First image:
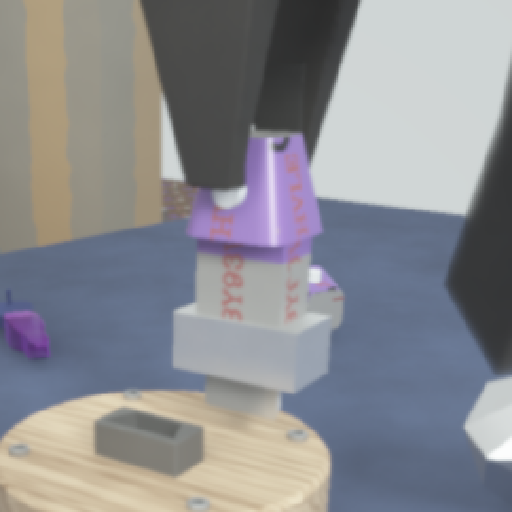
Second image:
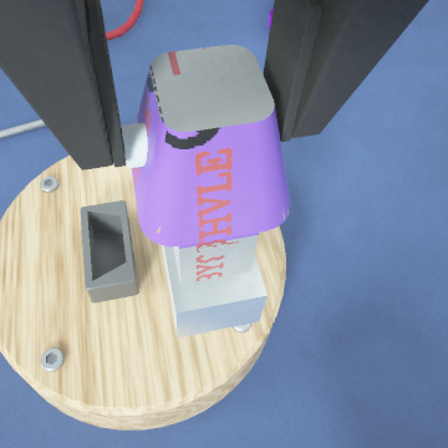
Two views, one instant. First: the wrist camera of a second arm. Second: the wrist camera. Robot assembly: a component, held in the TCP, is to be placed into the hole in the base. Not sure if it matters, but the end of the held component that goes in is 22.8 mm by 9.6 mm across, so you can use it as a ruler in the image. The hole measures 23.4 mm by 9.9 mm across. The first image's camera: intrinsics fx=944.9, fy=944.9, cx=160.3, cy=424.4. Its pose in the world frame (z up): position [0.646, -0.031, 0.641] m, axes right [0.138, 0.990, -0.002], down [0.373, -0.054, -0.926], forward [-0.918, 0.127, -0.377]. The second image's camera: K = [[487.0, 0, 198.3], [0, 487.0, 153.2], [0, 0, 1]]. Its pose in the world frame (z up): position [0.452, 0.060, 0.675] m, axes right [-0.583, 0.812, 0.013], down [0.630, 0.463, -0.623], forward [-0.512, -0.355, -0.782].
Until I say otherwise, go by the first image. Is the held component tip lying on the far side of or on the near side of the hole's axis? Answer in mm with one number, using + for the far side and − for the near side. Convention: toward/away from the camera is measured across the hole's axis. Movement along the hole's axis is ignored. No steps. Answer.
+12.5
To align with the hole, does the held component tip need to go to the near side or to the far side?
Near side
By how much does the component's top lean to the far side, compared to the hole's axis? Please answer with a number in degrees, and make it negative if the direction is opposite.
0
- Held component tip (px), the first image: (248, 407)
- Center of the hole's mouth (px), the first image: (148, 423)
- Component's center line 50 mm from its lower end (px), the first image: (254, 229)
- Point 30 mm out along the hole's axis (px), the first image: (147, 315)
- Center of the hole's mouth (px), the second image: (106, 241)
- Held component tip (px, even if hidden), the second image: (201, 277)
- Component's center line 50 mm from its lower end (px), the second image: (206, 171)
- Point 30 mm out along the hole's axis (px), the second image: (90, 183)
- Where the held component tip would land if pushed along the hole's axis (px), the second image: (201, 277)
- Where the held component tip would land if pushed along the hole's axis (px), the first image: (248, 407)
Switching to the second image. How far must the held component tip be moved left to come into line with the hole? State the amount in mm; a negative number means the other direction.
+25.7
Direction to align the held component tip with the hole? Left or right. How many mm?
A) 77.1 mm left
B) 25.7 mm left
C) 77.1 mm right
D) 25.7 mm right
B
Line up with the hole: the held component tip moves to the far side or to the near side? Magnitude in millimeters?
Far side, 15.9 mm
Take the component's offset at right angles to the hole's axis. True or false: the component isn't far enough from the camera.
True
